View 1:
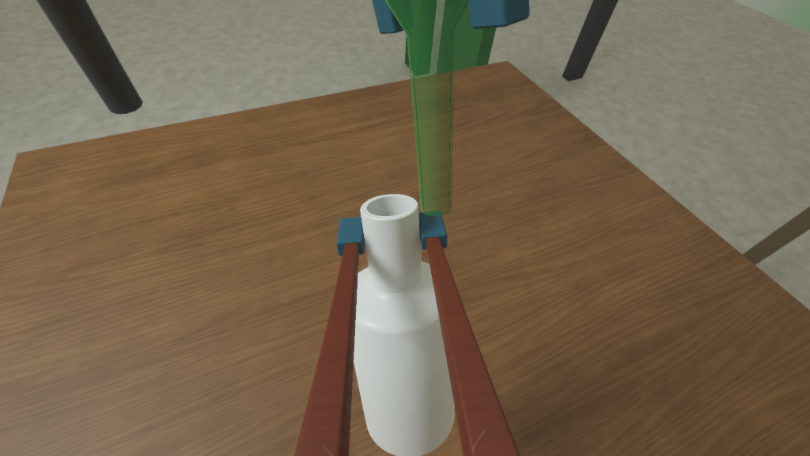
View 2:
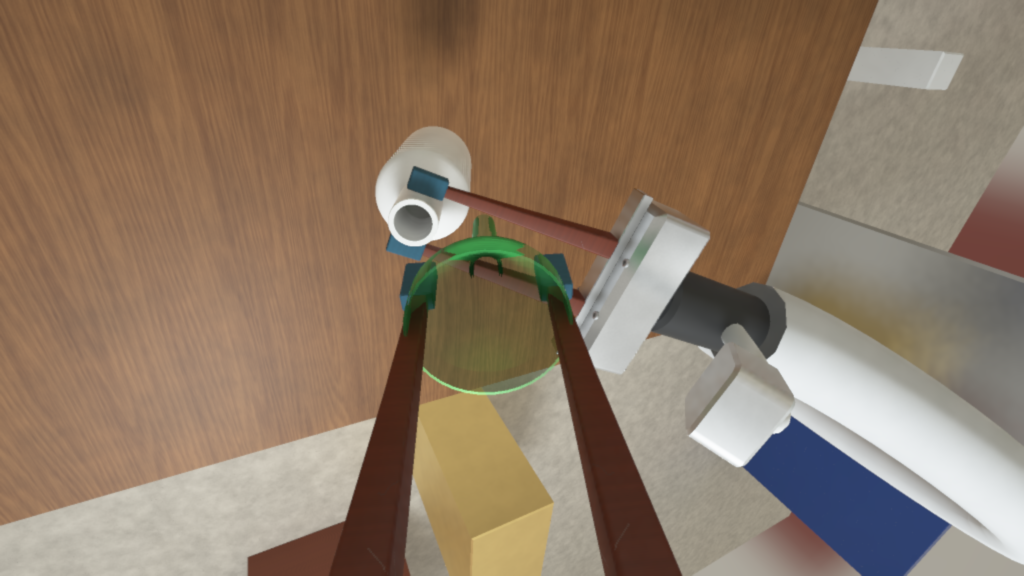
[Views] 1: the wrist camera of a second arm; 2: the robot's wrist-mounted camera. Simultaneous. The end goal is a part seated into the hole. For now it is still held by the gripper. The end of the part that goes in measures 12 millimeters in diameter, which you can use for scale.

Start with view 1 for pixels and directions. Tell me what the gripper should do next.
Move the part 16.5 mm left and 28.4 mm away from the camera. Then push it straight in.
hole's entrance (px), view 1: [389, 205]
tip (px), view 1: [436, 209]
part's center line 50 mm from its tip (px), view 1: [430, 27]
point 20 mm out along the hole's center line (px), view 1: [384, 157]
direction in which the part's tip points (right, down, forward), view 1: [0.07, 0.87, 0.49]
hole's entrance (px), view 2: [413, 223]
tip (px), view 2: [483, 224]
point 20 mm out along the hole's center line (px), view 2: [407, 238]
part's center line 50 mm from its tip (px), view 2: [486, 272]
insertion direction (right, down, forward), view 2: [-0.07, -0.45, 0.89]
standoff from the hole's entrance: 11.2 mm
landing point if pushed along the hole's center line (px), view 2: [483, 216]
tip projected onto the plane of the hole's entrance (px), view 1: [437, 239]
